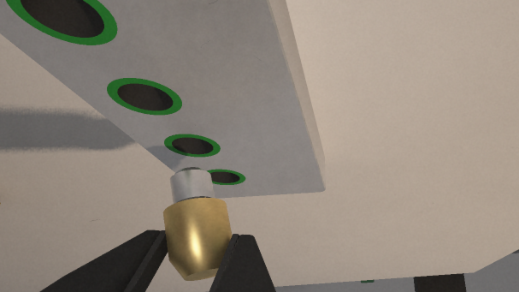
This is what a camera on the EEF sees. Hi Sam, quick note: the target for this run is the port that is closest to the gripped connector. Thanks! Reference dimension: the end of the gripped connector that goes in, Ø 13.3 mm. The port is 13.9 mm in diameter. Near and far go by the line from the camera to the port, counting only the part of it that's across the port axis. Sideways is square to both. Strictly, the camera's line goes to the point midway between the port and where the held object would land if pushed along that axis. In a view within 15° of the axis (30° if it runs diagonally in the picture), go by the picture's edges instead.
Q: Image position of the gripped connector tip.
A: (190, 173)

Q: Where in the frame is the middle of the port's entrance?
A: (193, 146)

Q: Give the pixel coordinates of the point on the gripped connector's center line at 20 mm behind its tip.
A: (198, 225)

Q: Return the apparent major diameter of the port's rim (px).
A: 42

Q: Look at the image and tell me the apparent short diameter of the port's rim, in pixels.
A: 16

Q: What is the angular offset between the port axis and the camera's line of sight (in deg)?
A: 65

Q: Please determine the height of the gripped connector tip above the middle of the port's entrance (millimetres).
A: 10.8

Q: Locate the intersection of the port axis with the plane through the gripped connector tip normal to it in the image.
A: (190, 173)

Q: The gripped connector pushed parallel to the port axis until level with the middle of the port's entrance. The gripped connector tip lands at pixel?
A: (193, 145)
